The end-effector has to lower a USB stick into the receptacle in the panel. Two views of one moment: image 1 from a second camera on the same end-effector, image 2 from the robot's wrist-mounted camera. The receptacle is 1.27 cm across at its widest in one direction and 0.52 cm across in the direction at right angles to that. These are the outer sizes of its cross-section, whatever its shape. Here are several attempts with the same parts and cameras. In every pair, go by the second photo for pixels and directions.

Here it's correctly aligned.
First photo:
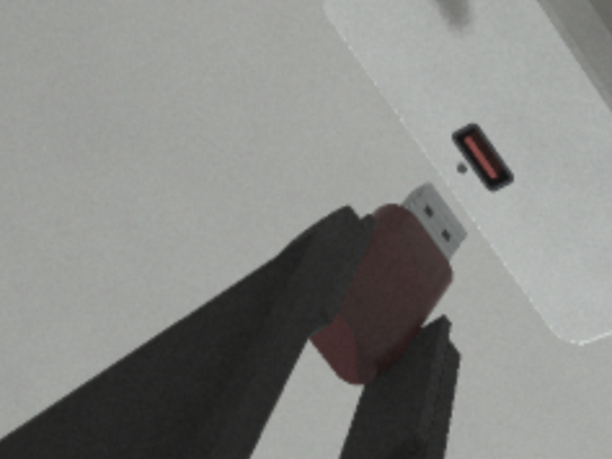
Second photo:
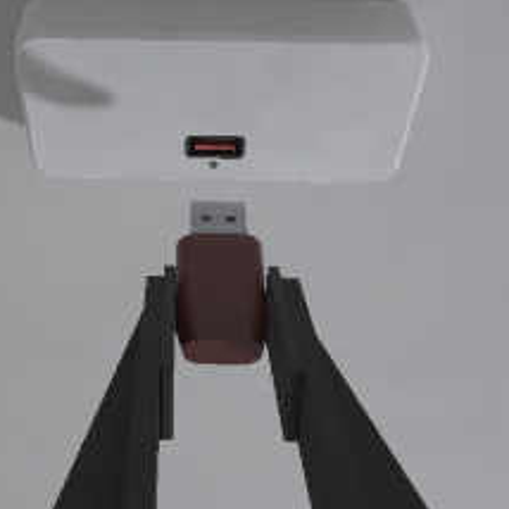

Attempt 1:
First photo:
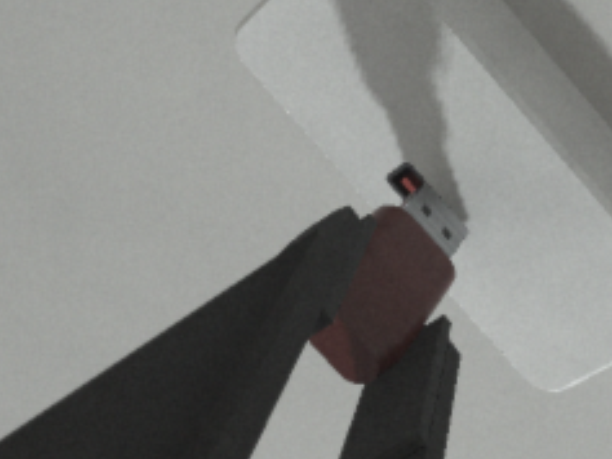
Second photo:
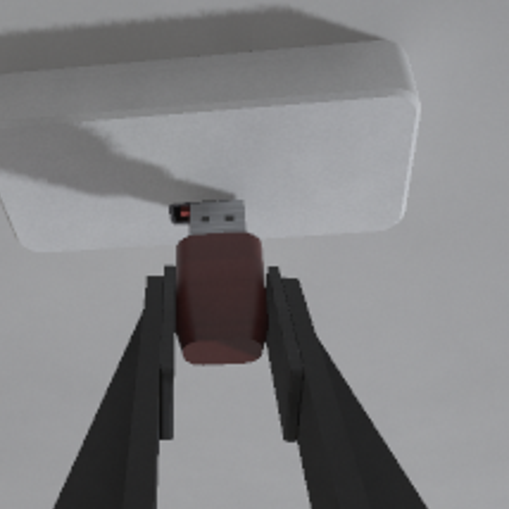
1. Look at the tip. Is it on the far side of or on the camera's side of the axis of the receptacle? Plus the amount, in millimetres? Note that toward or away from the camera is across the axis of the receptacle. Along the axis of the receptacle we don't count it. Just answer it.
camera's side, 2.7 mm

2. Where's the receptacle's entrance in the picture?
(201, 212)

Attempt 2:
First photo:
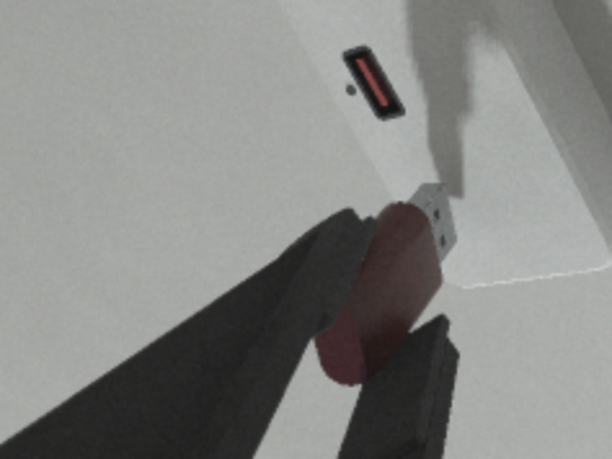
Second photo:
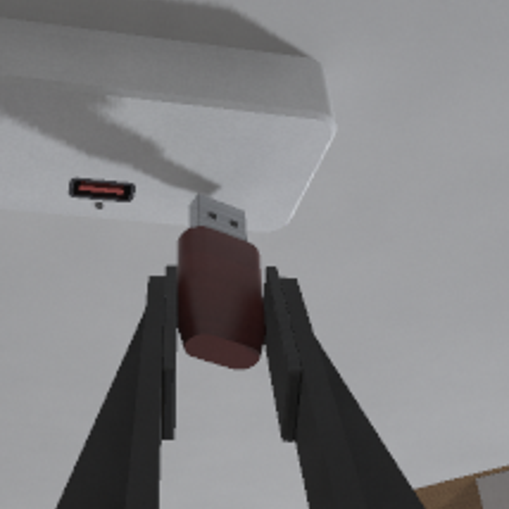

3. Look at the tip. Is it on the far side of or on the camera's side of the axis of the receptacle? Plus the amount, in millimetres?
far side, 2.6 mm

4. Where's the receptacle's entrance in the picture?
(102, 190)

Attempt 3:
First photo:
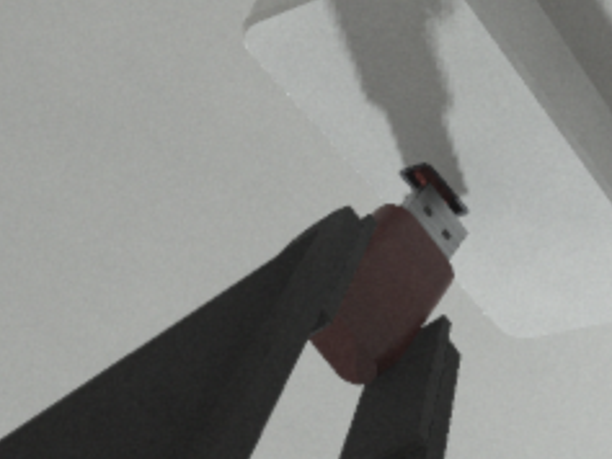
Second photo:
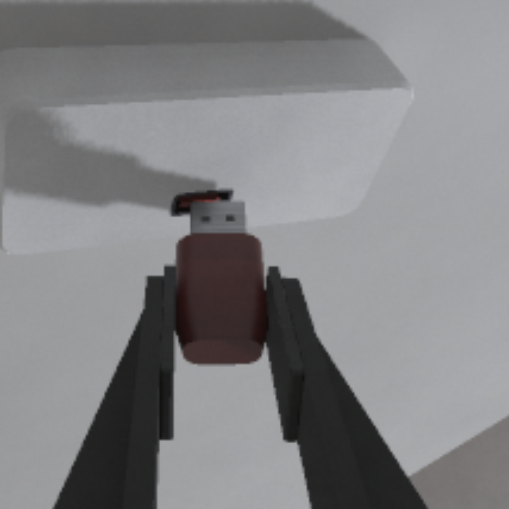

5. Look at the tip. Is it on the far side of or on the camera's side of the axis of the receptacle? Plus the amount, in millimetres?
far side, 1.5 mm

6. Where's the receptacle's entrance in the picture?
(201, 202)

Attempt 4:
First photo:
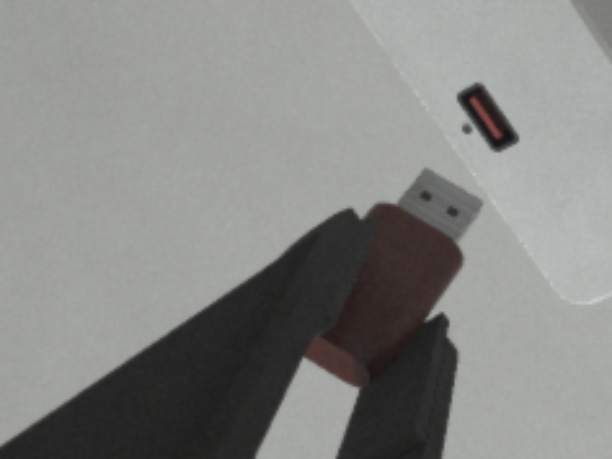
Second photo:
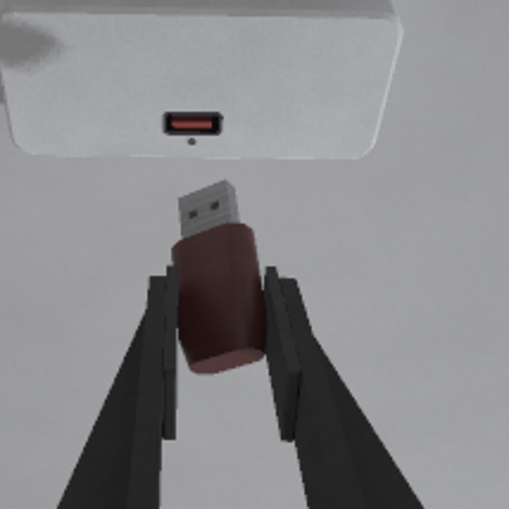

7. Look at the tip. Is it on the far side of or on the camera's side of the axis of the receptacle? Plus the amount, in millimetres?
camera's side, 2.2 mm

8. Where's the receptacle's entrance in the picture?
(192, 123)

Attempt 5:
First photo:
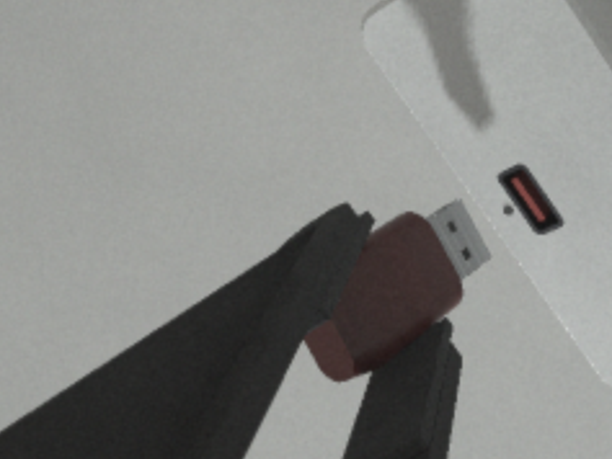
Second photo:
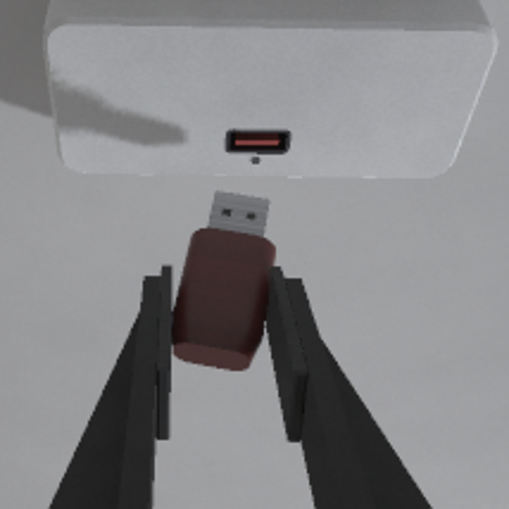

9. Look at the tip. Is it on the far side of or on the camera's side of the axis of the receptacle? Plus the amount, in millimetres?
far side, 5.9 mm

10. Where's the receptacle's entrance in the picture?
(257, 141)
